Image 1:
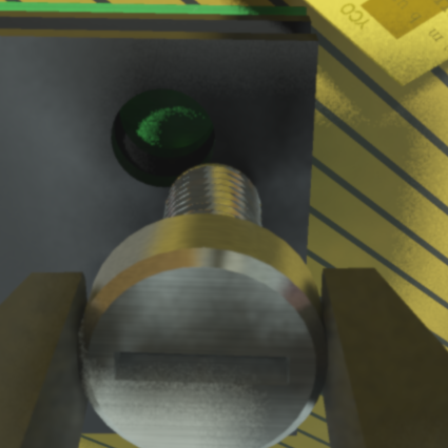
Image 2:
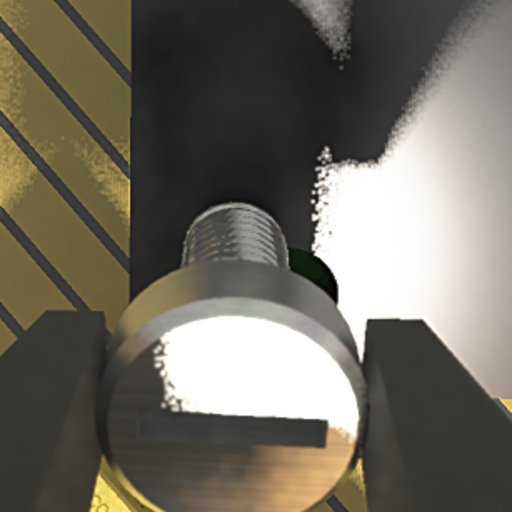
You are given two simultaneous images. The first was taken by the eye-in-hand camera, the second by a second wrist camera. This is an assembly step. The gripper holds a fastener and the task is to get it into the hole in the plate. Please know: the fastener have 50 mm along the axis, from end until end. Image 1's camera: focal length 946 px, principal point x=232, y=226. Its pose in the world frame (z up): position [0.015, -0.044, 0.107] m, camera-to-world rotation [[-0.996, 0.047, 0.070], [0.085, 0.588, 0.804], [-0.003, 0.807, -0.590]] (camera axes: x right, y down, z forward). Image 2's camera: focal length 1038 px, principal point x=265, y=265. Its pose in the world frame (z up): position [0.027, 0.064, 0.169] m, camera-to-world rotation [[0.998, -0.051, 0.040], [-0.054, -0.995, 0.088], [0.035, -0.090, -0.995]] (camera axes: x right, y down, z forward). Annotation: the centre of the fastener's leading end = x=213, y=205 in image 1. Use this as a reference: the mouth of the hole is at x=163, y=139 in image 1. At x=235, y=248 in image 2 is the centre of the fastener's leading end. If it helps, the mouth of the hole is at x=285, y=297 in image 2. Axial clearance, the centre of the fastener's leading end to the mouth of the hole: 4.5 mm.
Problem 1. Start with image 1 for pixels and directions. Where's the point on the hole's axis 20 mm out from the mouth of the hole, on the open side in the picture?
x=154, y=183

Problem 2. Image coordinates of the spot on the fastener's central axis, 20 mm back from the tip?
x=209, y=258

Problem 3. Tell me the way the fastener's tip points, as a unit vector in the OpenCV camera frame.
[0.01, -0.41, 0.91]

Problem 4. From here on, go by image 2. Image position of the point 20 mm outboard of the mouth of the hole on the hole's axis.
x=289, y=358

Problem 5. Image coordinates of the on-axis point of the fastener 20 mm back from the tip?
x=234, y=307

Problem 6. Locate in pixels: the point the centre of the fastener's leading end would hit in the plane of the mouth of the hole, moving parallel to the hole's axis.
x=235, y=237

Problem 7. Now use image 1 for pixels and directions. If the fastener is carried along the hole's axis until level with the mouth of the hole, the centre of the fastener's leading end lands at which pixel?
x=213, y=195

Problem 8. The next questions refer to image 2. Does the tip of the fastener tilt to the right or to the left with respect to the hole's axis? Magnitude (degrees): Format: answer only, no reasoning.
1 degree left

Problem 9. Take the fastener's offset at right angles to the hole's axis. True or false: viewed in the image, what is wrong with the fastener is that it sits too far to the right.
False

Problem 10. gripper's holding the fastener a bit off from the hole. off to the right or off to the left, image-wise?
to the left

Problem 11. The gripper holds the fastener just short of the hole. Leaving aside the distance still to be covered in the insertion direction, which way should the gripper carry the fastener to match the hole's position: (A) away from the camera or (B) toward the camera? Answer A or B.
A

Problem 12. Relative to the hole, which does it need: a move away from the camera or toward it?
away

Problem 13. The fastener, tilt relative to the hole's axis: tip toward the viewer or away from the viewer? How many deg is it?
0 degrees

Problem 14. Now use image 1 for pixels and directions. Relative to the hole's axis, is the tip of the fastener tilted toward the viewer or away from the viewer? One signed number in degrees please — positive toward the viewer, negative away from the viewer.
0
